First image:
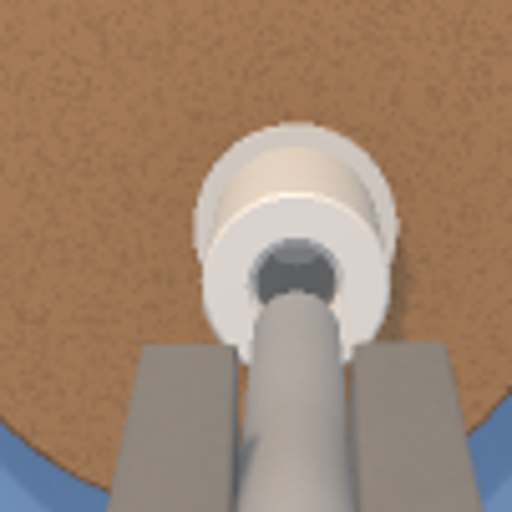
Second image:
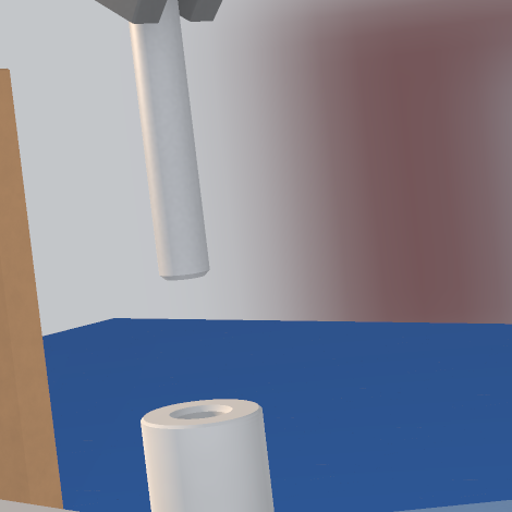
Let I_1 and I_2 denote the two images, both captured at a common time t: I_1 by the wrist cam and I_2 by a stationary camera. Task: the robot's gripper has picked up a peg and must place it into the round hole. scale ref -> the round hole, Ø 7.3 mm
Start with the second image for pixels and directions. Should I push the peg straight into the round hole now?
Yes. It's lined up and straight, so guide it straight in.
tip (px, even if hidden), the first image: (296, 333)
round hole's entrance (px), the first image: (296, 286)
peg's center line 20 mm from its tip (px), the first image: (296, 393)
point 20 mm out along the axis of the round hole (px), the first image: (296, 335)
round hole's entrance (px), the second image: (200, 411)
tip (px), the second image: (185, 277)
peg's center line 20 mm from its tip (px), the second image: (167, 134)
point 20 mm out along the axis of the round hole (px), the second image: (184, 270)
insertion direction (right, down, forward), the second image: [0.12, 0.99, 0.04]
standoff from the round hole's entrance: 19.0 mm
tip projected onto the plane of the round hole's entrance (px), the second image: (201, 411)
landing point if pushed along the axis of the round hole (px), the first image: (296, 287)
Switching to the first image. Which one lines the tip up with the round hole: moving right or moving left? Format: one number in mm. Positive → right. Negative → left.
0.0
